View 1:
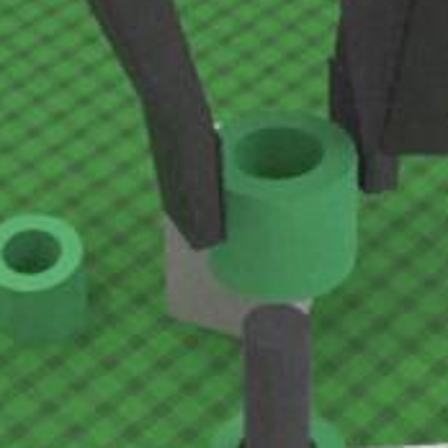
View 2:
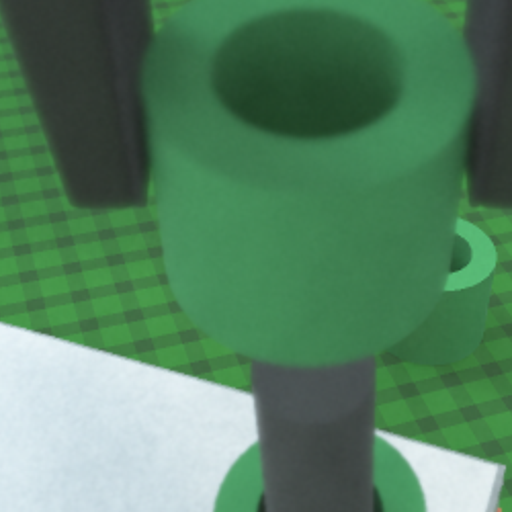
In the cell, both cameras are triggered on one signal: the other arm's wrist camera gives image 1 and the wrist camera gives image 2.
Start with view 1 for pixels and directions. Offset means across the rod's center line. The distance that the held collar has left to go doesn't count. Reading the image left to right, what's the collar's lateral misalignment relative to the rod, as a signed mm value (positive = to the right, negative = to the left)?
+0.6 mm
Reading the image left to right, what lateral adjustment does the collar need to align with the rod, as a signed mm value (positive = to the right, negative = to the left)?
-0.6 mm
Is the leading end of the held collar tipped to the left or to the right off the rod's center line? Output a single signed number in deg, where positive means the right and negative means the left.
+1
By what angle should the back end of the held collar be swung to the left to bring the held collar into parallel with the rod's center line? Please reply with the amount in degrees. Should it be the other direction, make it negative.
-1
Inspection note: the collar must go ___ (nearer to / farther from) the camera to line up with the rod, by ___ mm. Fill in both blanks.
Farther from, 1.3 mm
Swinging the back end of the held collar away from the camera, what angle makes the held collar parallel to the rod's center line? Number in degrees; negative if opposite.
+1
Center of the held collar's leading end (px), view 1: (281, 256)
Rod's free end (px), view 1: (276, 325)
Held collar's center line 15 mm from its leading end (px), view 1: (278, 171)
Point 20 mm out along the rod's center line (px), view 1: (276, 218)
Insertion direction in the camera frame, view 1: [0.04, 0.85, 0.52]
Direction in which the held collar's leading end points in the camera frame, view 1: [0.07, 0.84, 0.54]
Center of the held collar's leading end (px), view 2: (308, 249)
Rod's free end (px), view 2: (313, 369)
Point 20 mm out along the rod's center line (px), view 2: (306, 213)
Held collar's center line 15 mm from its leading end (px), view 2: (309, 106)
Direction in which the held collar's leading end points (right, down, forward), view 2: [-0.04, 0.69, 0.72]
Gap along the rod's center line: 14.1 mm
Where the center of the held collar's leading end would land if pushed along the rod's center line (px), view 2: (313, 354)
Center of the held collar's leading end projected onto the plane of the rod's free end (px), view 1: (281, 331)
